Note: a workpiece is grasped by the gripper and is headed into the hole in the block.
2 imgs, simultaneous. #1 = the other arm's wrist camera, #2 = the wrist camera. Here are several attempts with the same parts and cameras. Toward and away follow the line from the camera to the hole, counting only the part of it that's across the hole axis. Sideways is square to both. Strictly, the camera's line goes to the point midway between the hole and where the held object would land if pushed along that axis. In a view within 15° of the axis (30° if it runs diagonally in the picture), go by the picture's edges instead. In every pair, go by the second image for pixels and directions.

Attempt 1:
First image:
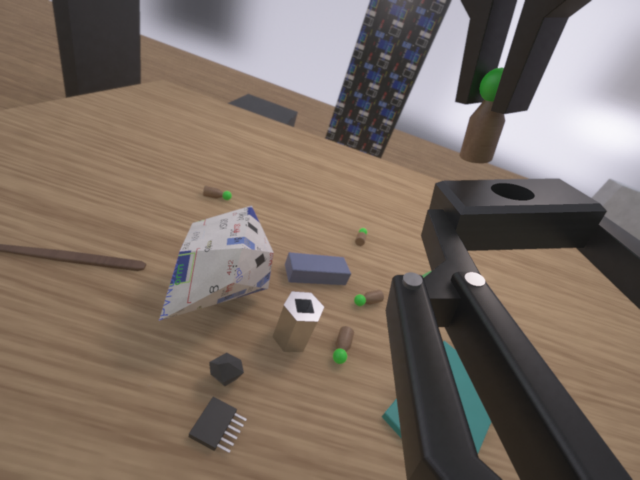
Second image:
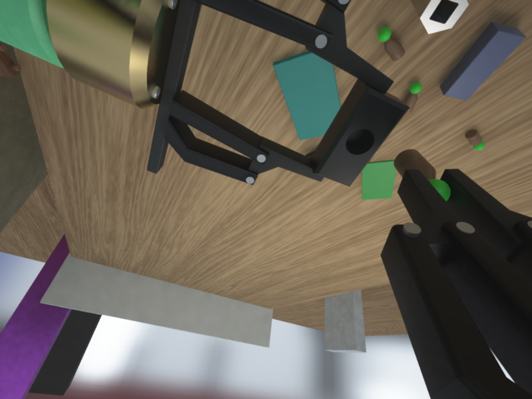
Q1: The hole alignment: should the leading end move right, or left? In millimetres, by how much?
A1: 11 mm left
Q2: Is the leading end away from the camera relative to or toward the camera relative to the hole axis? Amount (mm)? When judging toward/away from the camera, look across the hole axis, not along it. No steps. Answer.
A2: 22 mm away
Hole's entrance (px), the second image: (360, 142)

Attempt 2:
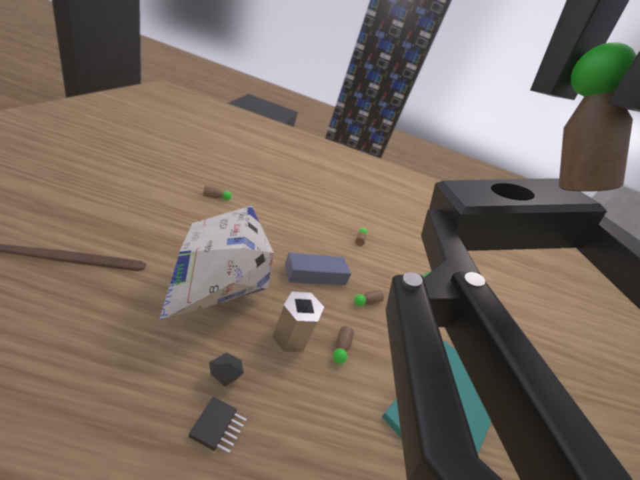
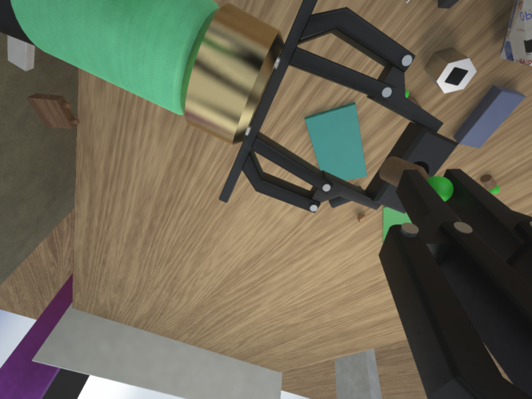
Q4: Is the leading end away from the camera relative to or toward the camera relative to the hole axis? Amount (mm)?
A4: 22 mm toward
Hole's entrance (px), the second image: (416, 172)

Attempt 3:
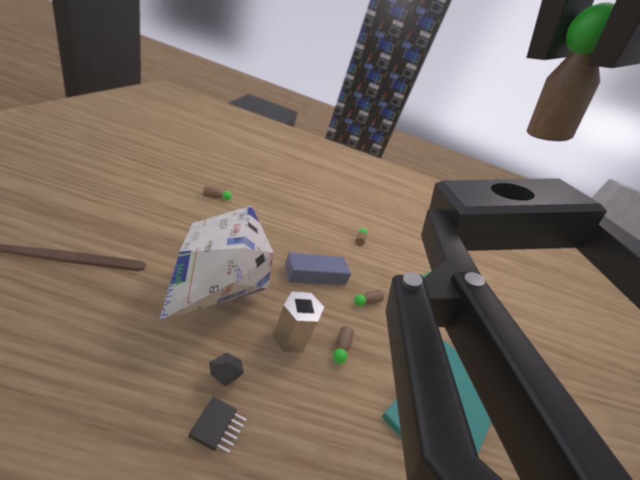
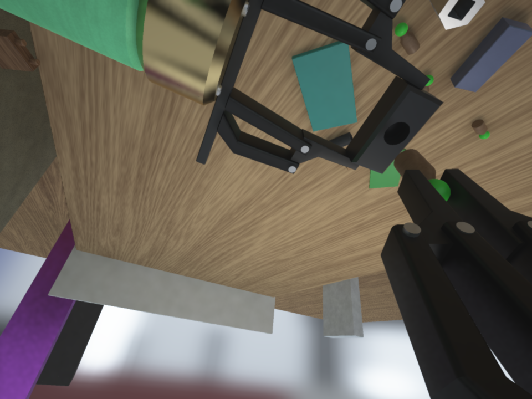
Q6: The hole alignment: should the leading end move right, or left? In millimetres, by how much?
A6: 4 mm right
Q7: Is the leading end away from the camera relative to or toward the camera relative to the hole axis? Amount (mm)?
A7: 2 mm away
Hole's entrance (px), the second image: (396, 133)

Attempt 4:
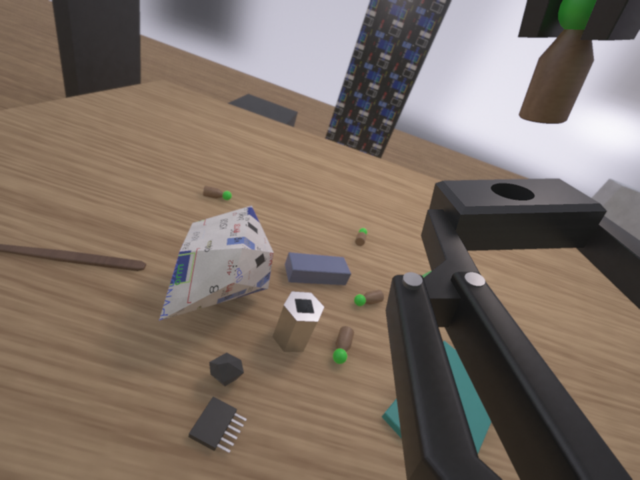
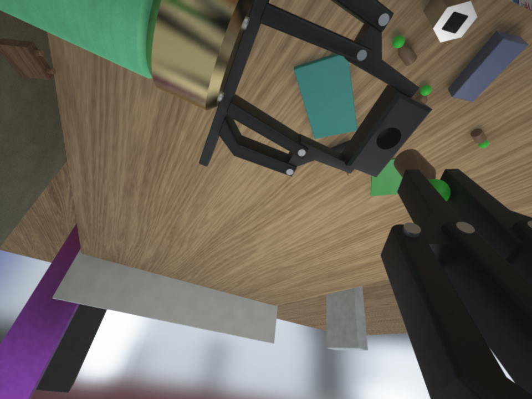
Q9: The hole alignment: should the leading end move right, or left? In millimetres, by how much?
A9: 0 mm
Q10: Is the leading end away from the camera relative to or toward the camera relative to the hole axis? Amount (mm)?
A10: 0 mm
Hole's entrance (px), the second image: (388, 138)

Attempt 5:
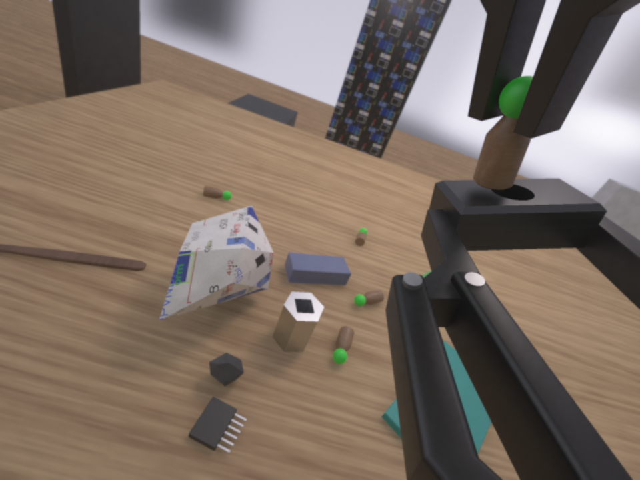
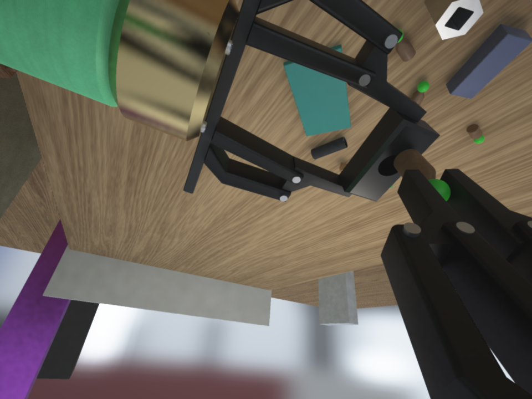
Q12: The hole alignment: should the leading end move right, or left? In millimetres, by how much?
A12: 7 mm left
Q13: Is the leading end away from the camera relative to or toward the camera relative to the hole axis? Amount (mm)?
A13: 1 mm toward
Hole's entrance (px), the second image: (391, 165)
